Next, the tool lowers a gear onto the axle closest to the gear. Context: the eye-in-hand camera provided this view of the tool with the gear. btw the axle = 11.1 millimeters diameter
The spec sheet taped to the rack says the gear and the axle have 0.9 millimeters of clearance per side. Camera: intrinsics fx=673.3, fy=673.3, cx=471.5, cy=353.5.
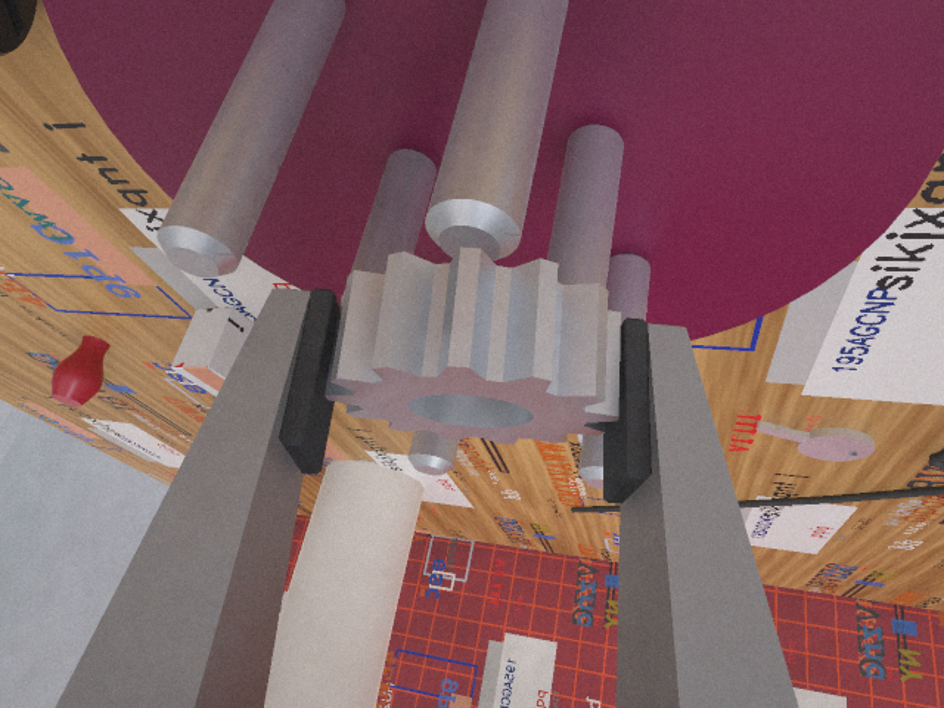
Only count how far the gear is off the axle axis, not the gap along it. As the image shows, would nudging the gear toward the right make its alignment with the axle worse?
Yes
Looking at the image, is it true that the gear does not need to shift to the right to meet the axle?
Yes
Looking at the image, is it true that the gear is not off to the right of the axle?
No
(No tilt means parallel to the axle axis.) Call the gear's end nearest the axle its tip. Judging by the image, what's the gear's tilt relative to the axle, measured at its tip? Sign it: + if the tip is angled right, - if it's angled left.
-7°
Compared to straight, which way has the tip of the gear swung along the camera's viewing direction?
Toward the camera
